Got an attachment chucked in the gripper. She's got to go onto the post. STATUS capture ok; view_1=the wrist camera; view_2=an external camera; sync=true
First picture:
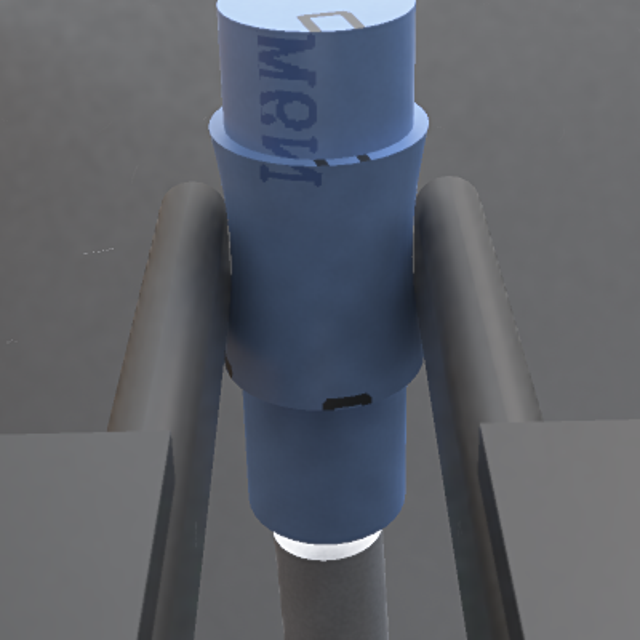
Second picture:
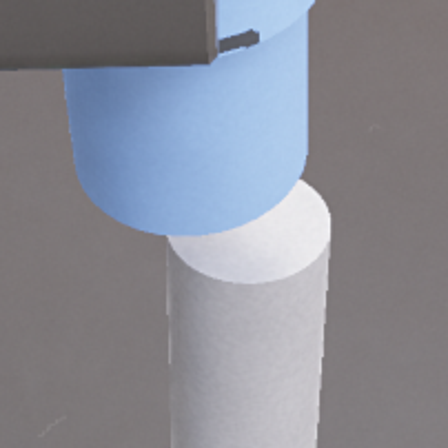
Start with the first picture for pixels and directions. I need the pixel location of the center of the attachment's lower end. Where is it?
(327, 493)
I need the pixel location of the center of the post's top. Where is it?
(327, 524)
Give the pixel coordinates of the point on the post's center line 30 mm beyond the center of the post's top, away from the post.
(314, 358)
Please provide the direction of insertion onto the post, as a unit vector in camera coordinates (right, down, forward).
[0.06, 0.90, 0.42]
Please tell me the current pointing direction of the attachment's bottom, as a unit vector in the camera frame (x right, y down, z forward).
[0.01, 0.89, 0.46]
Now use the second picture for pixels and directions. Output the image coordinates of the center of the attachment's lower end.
(190, 152)
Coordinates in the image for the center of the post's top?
(248, 223)
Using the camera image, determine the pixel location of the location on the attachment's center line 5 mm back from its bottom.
(187, 115)
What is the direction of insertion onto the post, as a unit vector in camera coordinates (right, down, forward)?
[0.02, 0.60, 0.80]
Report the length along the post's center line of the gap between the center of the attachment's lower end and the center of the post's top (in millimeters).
10.2 mm
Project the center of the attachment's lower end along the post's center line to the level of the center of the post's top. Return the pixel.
(190, 226)
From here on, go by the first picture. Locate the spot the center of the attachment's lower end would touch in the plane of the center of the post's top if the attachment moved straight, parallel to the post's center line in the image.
(331, 548)
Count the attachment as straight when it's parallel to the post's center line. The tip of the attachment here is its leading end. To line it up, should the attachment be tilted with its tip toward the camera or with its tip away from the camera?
Tilt it 2.3° with its tip toward the camera.
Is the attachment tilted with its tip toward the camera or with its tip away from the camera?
It's tilted 2.3° with its tip away from the camera.
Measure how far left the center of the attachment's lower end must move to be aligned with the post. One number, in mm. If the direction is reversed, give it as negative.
+0.2
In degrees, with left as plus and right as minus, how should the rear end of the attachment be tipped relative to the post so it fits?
+2.5°
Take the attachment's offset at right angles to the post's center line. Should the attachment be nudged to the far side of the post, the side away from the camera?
Yes
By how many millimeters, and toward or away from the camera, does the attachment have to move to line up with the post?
5.9 mm away from the camera.
